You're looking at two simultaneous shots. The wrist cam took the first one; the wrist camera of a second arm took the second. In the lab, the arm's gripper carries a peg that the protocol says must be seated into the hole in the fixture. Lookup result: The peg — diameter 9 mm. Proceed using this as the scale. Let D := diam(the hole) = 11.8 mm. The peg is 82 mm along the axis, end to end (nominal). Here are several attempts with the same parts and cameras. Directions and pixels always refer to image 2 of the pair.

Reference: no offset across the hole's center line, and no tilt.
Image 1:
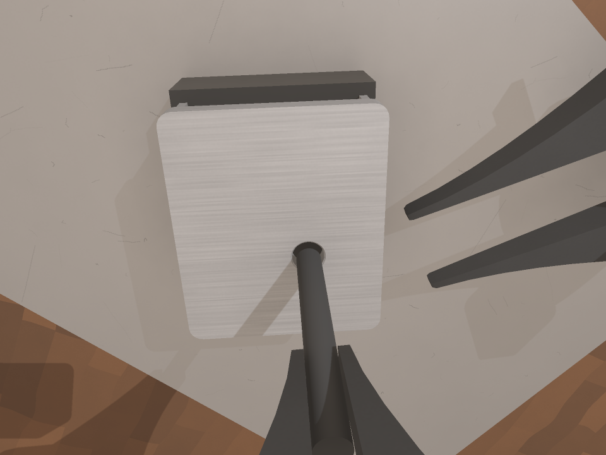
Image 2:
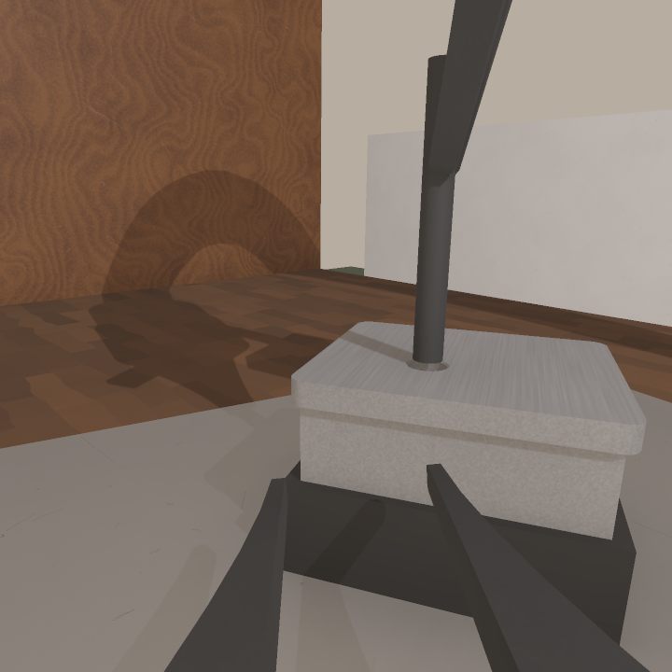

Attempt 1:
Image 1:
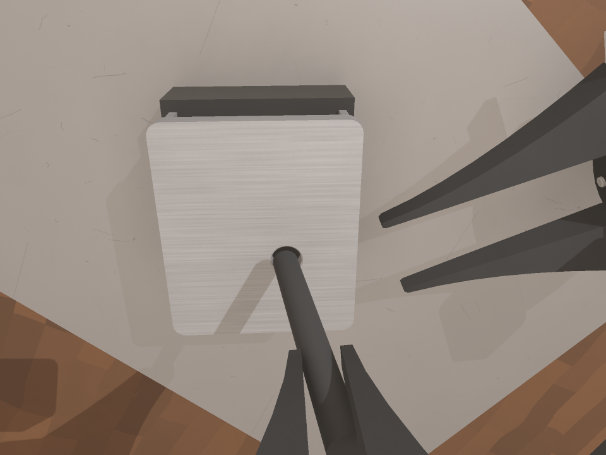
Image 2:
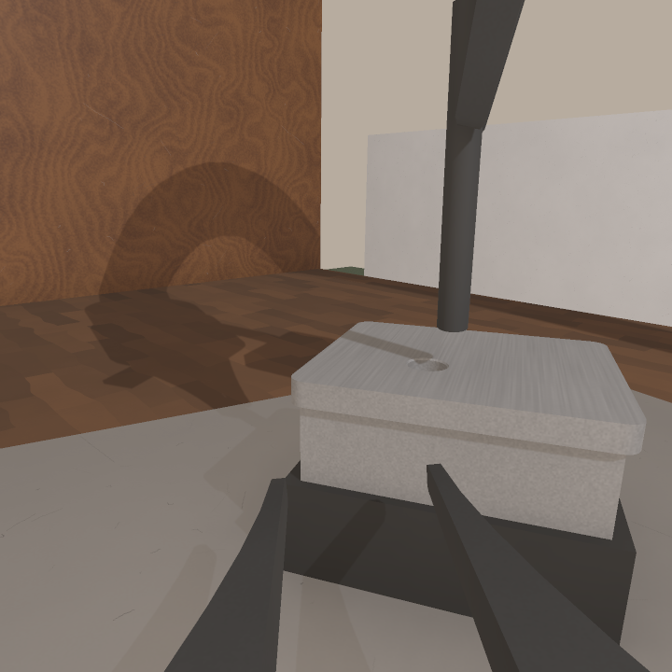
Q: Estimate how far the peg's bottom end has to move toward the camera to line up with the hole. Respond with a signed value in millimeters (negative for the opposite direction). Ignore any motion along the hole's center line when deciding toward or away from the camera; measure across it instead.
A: 0
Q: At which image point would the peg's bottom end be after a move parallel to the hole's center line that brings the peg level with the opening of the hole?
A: (449, 366)
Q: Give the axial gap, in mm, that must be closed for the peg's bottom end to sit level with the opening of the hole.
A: 12 mm

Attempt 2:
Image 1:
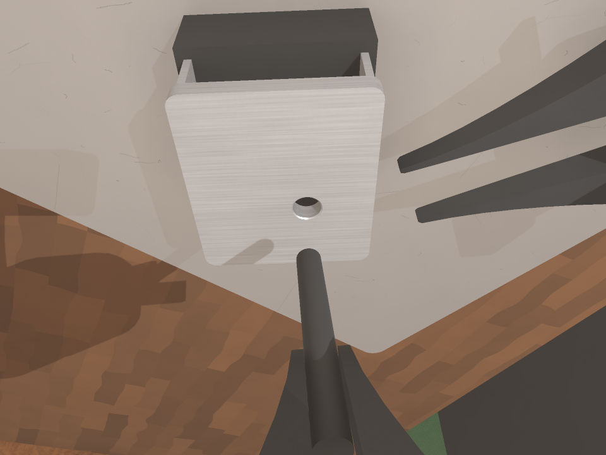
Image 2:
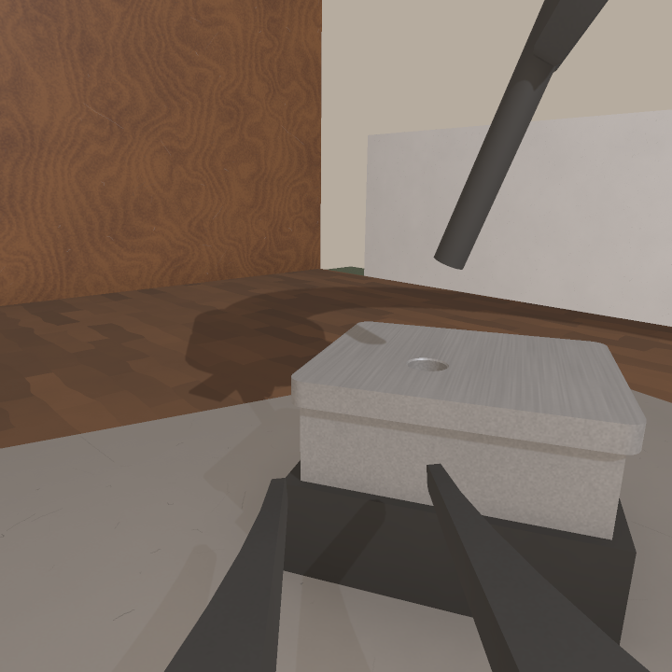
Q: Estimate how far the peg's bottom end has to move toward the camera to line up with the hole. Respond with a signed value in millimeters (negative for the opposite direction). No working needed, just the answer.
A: 0
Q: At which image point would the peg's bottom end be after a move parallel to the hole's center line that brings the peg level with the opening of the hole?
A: (441, 365)
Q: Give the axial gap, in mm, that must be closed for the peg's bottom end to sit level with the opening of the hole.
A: 31 mm

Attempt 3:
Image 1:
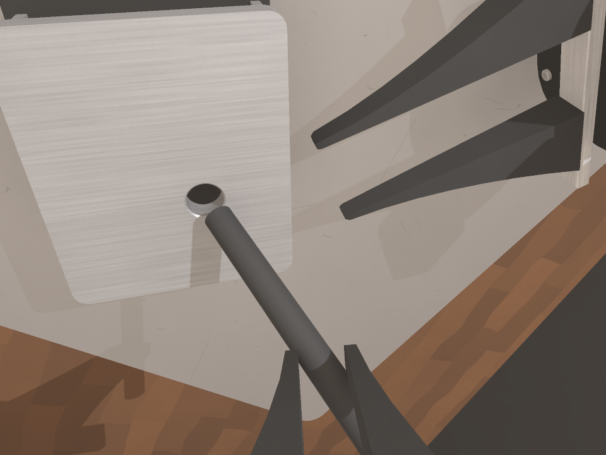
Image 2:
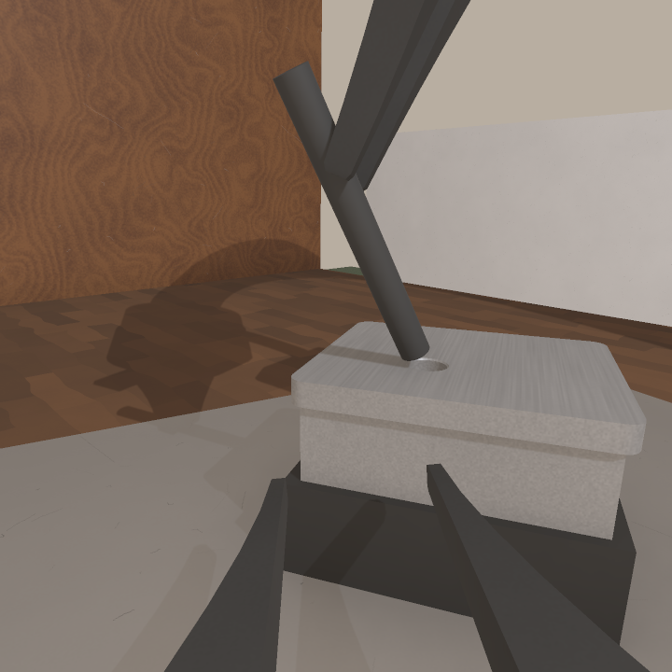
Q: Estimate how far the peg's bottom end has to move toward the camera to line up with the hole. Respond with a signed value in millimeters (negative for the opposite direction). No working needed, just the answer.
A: -3
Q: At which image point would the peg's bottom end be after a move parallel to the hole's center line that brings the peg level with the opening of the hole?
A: (414, 366)
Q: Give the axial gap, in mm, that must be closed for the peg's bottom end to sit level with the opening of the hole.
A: 5 mm

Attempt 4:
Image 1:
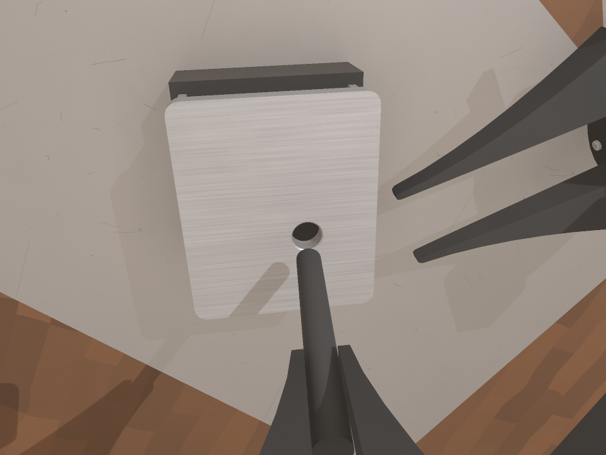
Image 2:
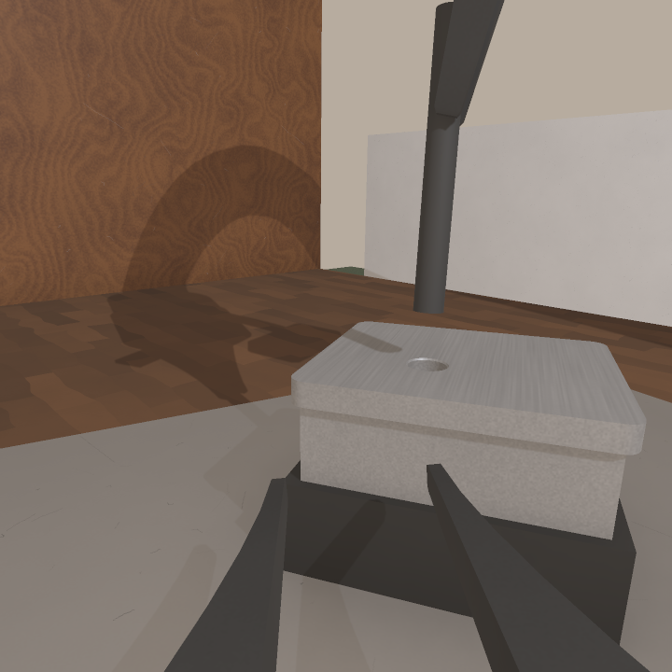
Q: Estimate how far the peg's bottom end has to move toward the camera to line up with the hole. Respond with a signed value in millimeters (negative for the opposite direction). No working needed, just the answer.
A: 2
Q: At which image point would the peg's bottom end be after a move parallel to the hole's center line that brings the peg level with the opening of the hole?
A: (425, 362)
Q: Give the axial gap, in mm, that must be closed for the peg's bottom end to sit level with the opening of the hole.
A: 16 mm

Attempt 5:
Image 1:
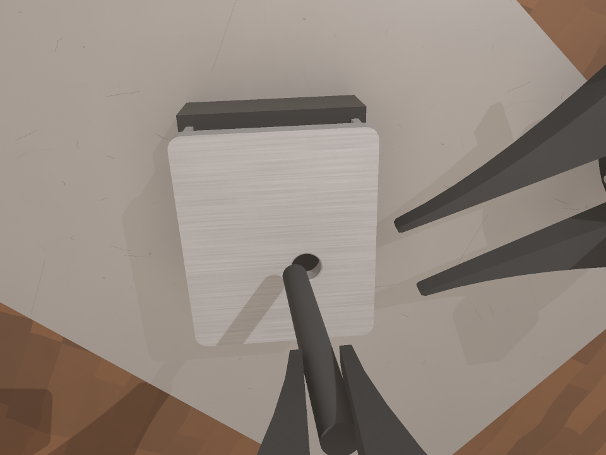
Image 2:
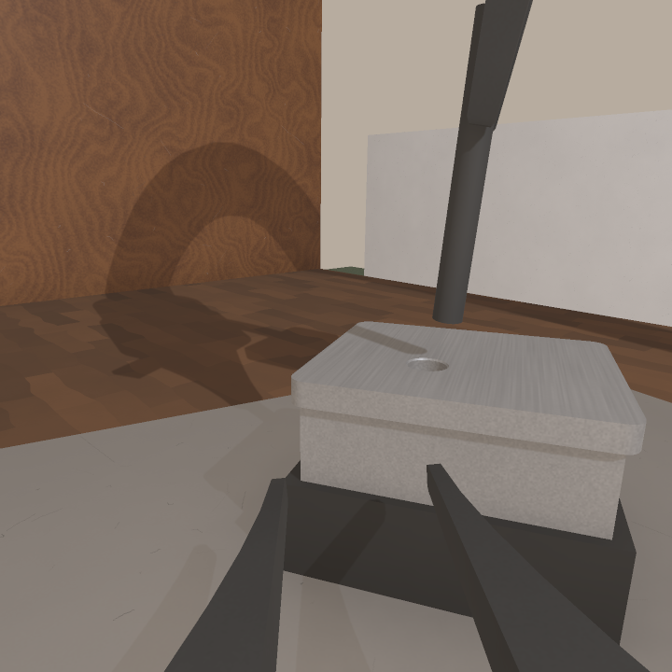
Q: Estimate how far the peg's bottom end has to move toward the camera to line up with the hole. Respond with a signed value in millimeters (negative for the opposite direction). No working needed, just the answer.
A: 5
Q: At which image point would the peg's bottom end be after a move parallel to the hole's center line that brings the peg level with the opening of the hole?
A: (444, 361)
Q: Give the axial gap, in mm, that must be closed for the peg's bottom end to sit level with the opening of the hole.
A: 13 mm
